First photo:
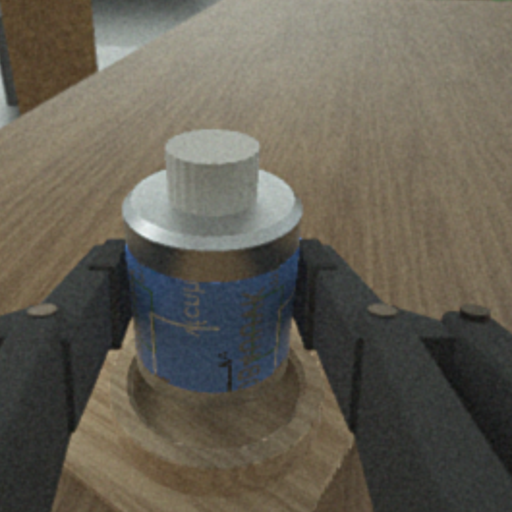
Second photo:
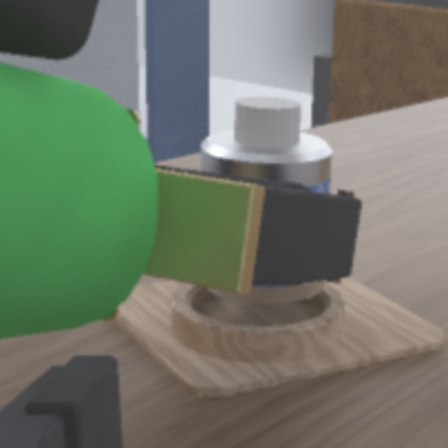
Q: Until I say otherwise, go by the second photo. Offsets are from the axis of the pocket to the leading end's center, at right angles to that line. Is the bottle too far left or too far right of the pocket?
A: right

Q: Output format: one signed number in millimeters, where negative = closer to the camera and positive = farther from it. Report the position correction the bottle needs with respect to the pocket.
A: -5

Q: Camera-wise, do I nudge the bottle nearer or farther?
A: nearer

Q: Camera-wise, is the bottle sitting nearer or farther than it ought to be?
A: farther
